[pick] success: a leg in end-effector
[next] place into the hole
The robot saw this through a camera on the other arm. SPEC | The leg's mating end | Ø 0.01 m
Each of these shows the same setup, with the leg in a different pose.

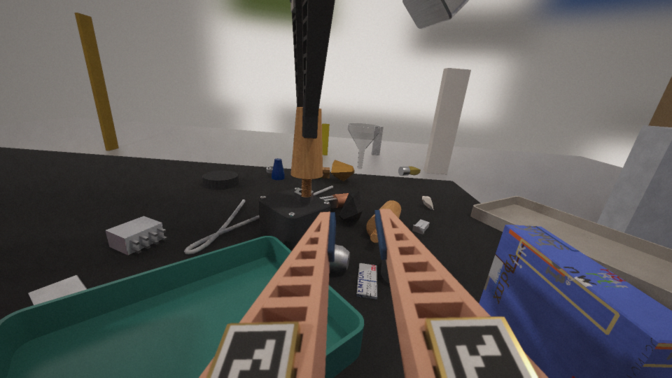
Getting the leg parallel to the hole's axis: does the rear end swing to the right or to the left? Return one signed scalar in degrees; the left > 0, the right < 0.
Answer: 0
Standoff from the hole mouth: 0.3 mm

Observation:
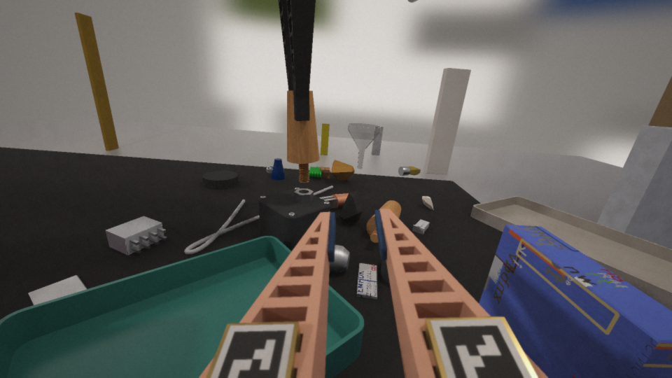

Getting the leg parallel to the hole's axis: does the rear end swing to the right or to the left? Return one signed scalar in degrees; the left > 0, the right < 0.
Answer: -5
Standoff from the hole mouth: 14.2 mm

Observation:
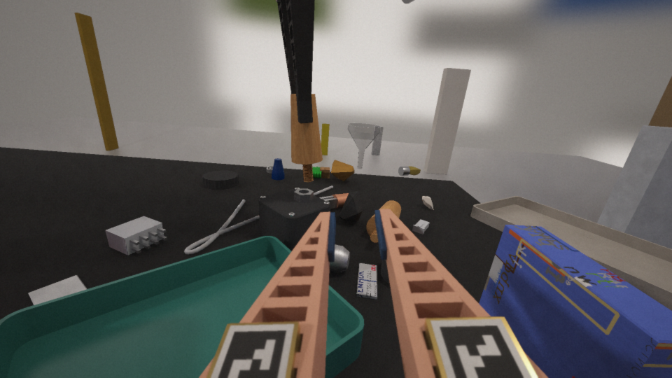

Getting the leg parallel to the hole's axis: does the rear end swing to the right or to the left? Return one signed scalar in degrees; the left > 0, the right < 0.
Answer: -6
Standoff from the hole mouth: 11.5 mm

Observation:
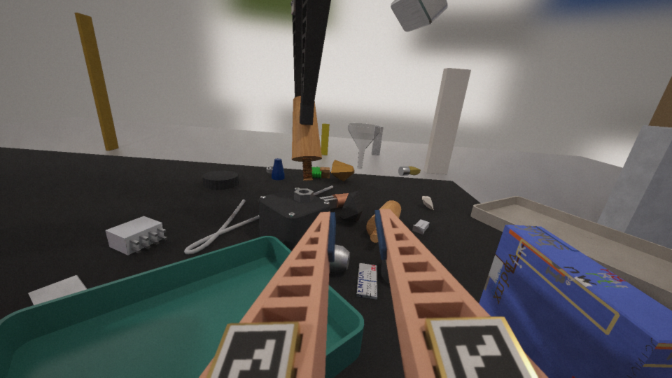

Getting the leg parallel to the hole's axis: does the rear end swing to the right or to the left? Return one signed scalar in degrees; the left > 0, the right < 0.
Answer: -5
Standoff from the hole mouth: 12.6 mm

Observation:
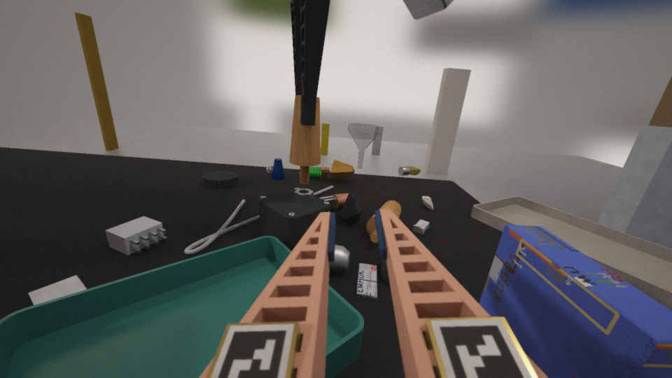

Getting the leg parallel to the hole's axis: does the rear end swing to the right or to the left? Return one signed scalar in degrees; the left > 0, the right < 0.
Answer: 0
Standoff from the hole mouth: 9.5 mm

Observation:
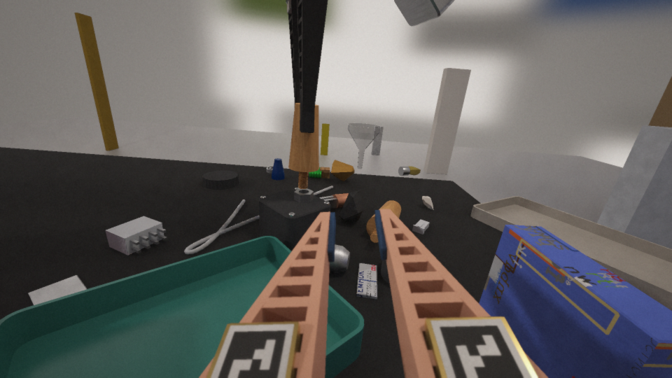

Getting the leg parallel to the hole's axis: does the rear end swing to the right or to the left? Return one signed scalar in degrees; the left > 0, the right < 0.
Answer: 1
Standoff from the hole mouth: 2.5 mm

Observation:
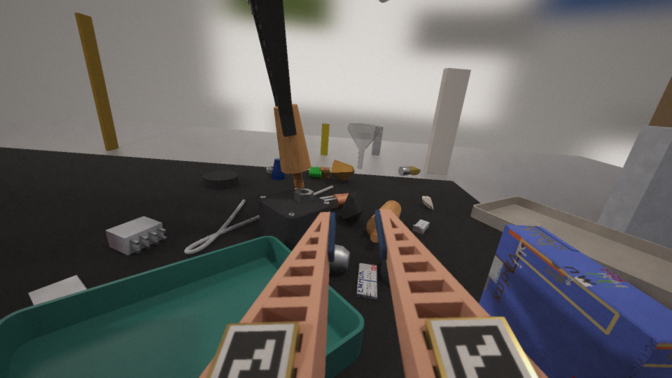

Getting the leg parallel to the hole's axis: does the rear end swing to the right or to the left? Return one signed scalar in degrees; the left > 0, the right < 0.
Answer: -10
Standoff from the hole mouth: 1.0 mm

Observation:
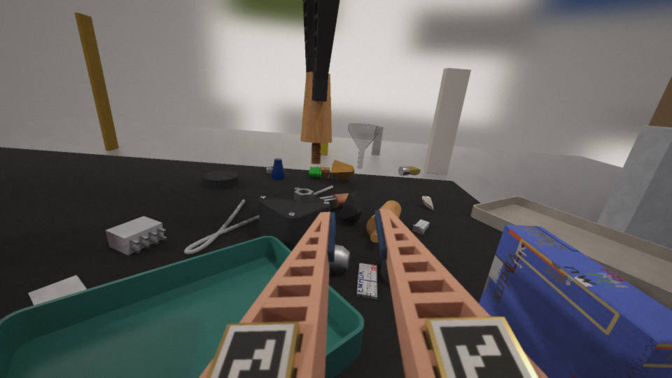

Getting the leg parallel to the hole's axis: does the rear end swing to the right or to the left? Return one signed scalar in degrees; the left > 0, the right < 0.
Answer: -1
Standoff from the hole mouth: 29.6 mm
